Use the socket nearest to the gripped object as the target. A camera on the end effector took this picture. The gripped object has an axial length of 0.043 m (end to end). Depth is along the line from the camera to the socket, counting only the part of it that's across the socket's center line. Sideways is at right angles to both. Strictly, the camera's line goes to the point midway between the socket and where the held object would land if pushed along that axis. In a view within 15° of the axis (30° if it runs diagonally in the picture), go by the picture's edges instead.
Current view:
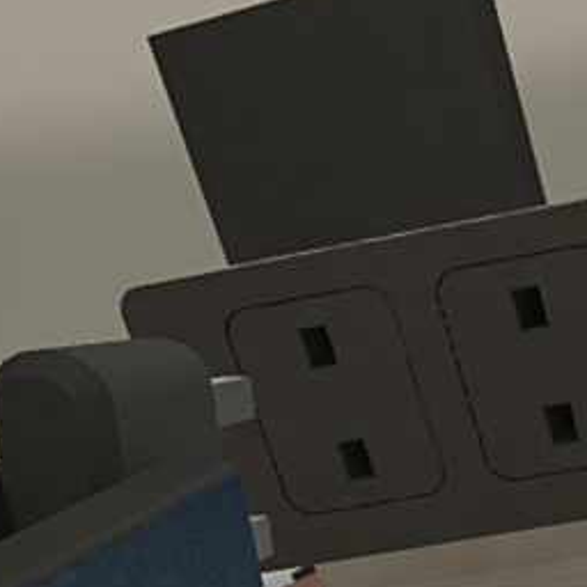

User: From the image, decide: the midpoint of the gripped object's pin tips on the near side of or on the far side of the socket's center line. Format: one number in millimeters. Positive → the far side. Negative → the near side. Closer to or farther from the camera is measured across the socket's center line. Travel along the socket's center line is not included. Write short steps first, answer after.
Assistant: Tip at (250, 466), socket at (337, 404)
Gap along the axis ≈ 33.6 mm
Pushed straight in, it lands at (354, 416)
Its miss has a component of 8.6 px to the near side
Scale that way ≈ 4.9 px/mm
Offset = 8.6 / 4.9 = 1.8 mm
So: -1.8
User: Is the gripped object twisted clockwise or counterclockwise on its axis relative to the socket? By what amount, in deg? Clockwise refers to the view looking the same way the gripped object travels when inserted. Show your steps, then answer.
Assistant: Across its tip, its midline runs from (238, 376) to (262, 552)
Matched to the socket, that would run from (222, 378) to (277, 551)
So it's rolled about 10° clockwise
So: clockwise, 10 degrees
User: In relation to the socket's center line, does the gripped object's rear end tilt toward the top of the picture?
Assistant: yes
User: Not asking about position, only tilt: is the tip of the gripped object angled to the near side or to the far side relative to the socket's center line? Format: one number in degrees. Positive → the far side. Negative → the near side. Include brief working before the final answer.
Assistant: If it were straight, the gripped object would be seen about 36° from end-on
It's seen about 29° from end-on
Its rear end leans 36 - 29 = 7° to the near side, so its tip points to the far side
So: 7
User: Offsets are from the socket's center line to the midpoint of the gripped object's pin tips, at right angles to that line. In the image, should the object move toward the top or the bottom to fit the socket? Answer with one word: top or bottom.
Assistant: top
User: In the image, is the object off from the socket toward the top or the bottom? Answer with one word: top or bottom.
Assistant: bottom
